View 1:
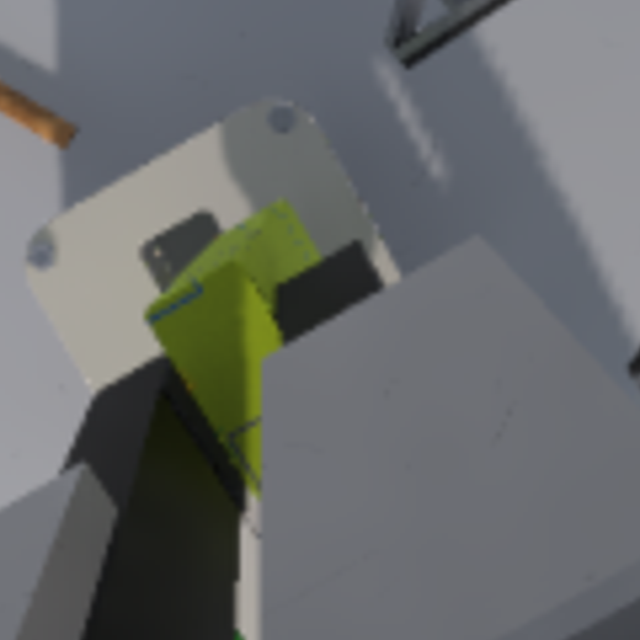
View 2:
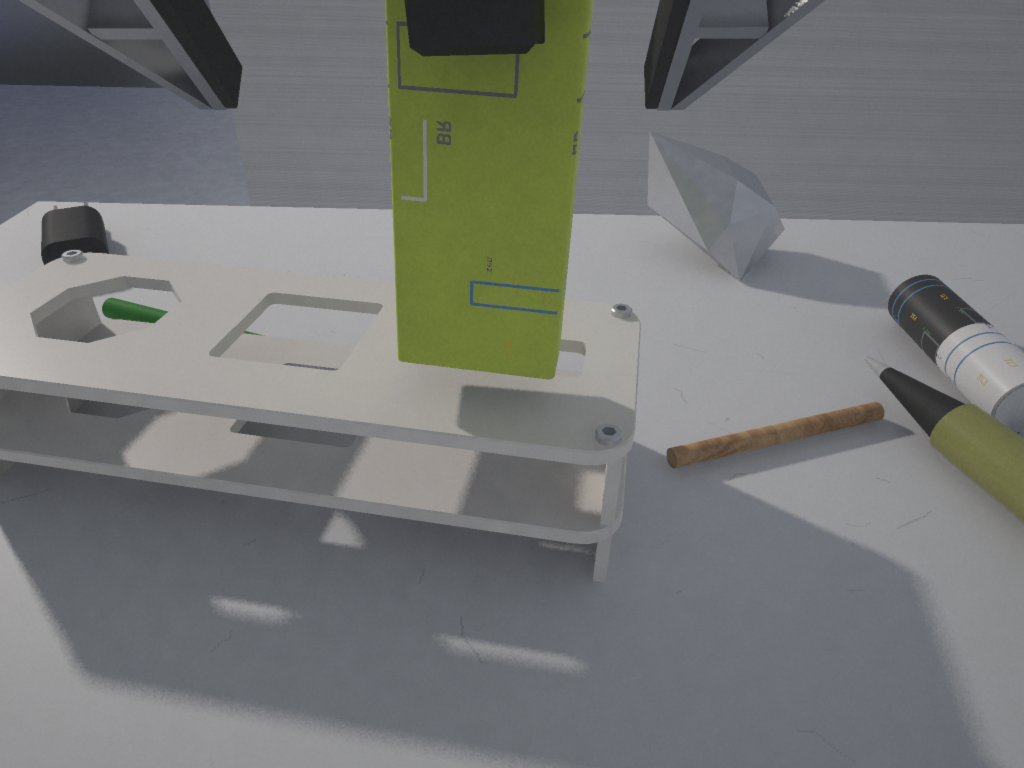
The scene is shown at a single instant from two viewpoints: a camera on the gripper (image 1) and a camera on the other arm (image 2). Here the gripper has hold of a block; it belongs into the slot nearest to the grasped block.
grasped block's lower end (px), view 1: [298, 294]
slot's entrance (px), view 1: [217, 307]
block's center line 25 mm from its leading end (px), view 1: [288, 320]
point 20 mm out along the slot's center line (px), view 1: [212, 325]
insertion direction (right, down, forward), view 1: [0.01, -0.17, 0.98]
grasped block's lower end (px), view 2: [480, 355]
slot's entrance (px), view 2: [511, 351]
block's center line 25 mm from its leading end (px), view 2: [484, 248]
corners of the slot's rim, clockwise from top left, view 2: [448, 327], [587, 342], [581, 378], [431, 361]
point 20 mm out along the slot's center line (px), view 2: [512, 278]
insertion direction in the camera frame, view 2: [-0.02, 0.82, 0.57]
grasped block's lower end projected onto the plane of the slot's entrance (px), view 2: [480, 384]
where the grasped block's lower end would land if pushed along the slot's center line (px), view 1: [297, 288]

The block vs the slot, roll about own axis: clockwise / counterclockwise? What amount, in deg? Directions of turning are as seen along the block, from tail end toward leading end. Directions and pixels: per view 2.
counterclockwise, 1 degree

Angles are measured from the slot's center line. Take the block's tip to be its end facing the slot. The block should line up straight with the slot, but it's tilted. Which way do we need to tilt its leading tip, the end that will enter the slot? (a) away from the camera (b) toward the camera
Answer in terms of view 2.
a

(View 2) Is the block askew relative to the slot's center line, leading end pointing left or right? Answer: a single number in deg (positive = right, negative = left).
-2

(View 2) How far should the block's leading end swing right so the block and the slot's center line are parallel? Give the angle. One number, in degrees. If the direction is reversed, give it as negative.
2

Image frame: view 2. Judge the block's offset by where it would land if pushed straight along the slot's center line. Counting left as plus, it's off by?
7.3 mm

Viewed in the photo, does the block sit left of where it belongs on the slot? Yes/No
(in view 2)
Yes

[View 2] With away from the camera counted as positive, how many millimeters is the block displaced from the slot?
-14.3 mm

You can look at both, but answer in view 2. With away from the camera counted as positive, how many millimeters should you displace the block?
14.3 mm
